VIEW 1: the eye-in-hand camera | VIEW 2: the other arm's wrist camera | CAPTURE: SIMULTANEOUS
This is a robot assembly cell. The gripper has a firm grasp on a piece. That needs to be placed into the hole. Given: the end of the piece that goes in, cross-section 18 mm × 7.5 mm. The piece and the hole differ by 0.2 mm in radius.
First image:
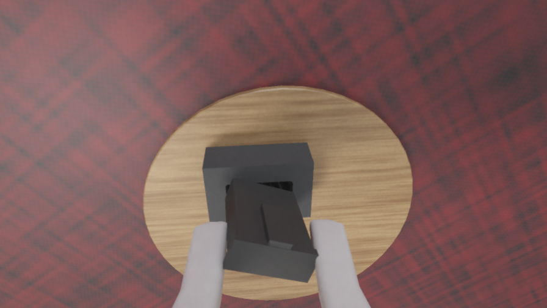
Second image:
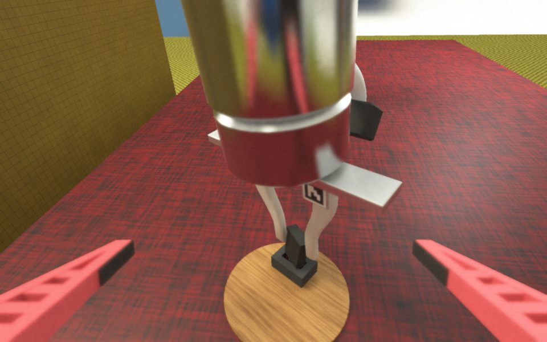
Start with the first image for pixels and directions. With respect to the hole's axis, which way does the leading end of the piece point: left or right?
Left
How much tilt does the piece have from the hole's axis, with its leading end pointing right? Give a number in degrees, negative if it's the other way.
-4
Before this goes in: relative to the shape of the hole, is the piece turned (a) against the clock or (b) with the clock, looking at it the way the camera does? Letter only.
b
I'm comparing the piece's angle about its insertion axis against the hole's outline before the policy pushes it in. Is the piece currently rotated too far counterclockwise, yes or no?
No.
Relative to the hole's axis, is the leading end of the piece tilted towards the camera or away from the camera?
Away
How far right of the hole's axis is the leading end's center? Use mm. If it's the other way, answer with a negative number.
0.0
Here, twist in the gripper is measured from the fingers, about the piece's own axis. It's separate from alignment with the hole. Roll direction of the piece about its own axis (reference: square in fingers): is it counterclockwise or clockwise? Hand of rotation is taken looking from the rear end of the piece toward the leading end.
Clockwise
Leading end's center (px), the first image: (259, 195)
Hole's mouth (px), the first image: (259, 194)
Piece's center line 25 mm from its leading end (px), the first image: (272, 261)
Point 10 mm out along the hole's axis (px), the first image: (261, 218)
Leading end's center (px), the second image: (294, 258)
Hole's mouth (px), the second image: (294, 259)
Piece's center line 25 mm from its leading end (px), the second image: (298, 234)
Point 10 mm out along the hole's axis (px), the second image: (294, 250)
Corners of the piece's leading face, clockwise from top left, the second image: (284, 251), (292, 248), (304, 266), (295, 269)
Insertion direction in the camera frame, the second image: [0.03, 0.82, 0.57]
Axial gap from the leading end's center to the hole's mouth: 0.7 mm
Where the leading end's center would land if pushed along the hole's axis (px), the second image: (294, 259)
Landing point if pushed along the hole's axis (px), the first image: (259, 194)
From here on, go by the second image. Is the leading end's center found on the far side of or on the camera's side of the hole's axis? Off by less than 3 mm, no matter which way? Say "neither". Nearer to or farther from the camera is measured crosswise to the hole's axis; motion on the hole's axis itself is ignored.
neither
